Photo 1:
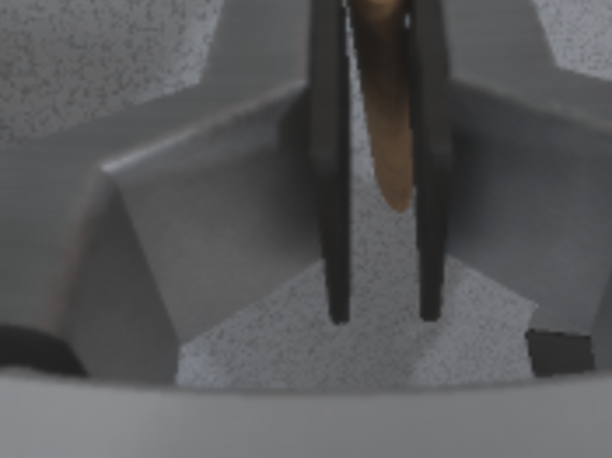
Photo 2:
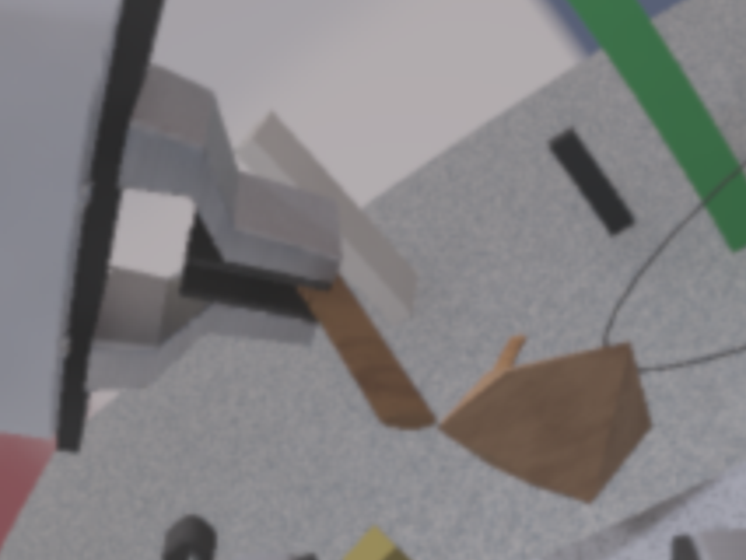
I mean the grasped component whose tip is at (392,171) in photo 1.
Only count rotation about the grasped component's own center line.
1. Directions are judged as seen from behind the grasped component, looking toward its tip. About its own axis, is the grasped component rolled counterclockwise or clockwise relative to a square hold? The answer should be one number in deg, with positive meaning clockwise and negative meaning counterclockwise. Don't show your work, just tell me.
-11
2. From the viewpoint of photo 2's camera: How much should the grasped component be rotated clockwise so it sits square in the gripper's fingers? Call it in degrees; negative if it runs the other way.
-11
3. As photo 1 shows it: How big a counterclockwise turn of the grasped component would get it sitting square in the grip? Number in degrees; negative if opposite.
-11
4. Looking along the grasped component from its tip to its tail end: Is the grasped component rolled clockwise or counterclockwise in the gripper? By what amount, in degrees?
11 degrees clockwise
